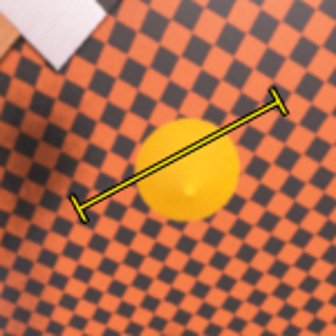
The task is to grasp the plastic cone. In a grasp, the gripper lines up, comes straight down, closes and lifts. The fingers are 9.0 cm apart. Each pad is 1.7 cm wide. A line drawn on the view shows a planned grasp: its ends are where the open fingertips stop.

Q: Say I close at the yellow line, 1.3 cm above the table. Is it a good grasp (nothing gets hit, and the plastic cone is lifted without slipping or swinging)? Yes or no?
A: No
